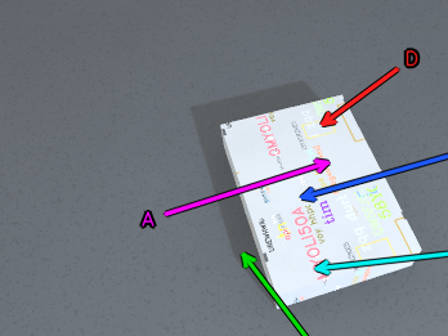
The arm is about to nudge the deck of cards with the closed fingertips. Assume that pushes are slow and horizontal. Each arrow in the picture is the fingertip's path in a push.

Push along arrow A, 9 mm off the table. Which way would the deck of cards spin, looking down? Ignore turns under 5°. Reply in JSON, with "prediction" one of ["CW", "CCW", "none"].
{"prediction": "CW"}
